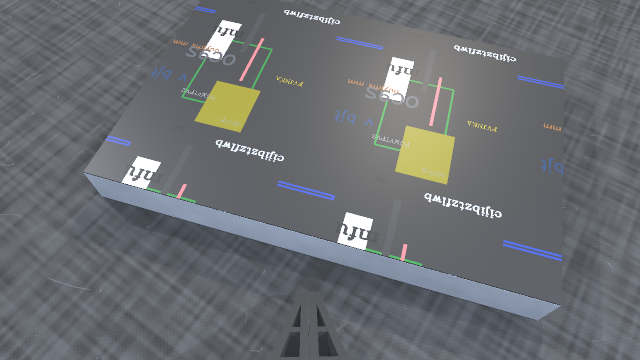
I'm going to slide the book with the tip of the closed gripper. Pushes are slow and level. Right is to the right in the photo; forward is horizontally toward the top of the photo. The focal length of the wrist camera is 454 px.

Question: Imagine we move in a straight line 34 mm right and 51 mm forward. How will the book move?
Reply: It slides, and turns counterclockwise by about 15° (seen from above).

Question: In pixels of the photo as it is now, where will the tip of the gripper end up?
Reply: (383, 197)

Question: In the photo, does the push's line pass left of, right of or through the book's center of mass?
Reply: Right of it

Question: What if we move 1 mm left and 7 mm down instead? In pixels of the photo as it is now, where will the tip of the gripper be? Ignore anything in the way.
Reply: (306, 310)

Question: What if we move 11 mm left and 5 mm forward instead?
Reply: (282, 292)

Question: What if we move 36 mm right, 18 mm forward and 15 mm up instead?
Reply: (398, 250)
